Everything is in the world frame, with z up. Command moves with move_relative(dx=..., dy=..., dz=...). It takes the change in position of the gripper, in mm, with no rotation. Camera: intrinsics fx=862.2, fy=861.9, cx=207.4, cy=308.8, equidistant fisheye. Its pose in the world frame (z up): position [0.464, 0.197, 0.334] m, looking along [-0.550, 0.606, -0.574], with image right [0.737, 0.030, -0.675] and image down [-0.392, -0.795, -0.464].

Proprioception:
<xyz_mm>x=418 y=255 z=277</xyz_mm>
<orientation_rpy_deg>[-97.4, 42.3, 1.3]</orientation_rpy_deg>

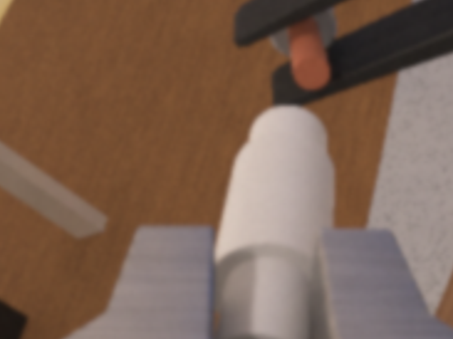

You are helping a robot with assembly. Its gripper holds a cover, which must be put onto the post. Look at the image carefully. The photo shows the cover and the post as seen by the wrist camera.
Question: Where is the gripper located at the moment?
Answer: x=418 y=255 z=277
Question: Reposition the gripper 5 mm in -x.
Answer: move_relative(dx=-5, dy=0, dz=0)
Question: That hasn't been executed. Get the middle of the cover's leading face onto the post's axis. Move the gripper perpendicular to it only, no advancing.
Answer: move_relative(dx=5, dy=1, dz=-1)
